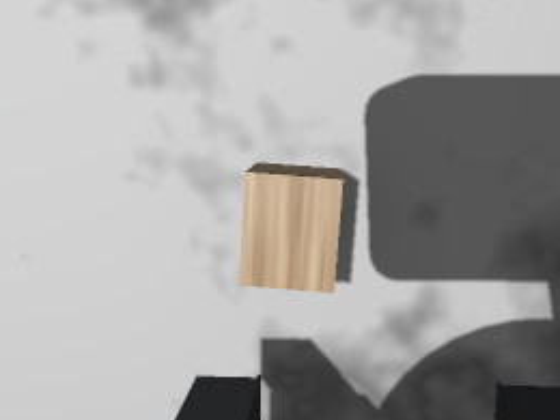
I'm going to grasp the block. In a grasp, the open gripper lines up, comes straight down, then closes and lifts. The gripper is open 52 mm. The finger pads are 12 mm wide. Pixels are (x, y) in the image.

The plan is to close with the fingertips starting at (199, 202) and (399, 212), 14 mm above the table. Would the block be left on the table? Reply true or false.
false
